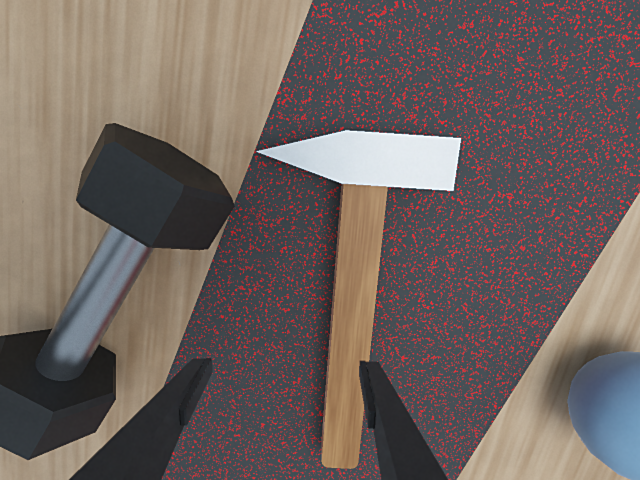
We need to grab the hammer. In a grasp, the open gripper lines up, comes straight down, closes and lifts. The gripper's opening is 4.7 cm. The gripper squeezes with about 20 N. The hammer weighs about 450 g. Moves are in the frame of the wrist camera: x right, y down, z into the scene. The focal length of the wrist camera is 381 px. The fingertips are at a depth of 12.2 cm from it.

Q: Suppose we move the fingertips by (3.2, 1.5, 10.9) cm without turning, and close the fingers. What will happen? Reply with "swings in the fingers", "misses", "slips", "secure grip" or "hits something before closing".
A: swings in the fingers

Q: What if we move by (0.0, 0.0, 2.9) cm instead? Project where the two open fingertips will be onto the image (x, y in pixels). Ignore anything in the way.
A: (233, 340) and (351, 342)
